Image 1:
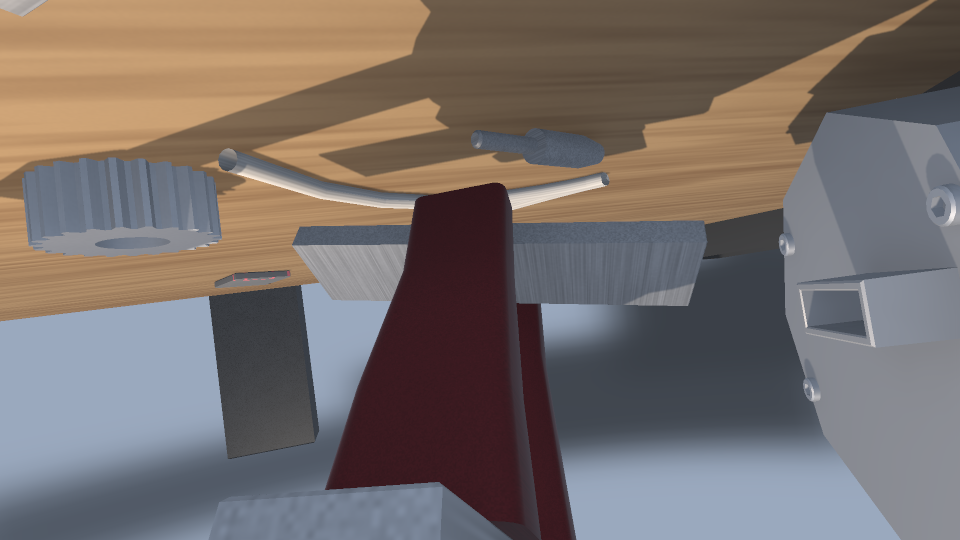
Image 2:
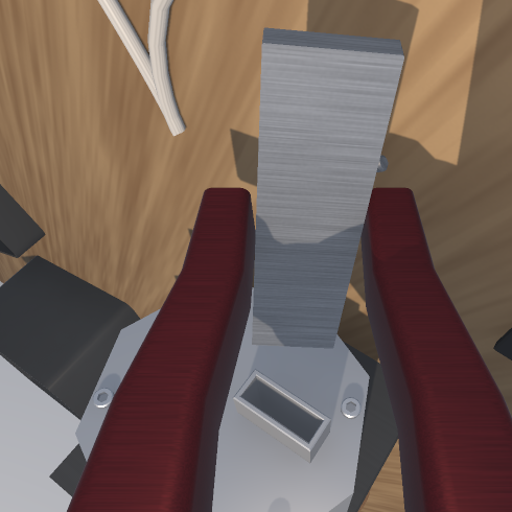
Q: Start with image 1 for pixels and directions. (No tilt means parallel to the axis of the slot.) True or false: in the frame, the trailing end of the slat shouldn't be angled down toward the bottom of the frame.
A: False
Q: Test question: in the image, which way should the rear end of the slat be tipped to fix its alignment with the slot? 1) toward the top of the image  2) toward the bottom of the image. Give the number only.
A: 2
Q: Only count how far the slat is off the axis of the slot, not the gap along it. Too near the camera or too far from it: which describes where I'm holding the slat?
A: Too far from it.
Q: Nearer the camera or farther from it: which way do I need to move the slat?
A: Nearer the camera.
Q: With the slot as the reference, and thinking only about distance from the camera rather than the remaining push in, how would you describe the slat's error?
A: Further from the camera than the target
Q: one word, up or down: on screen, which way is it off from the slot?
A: up
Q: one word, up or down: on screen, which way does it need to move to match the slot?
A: down
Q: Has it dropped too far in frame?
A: No
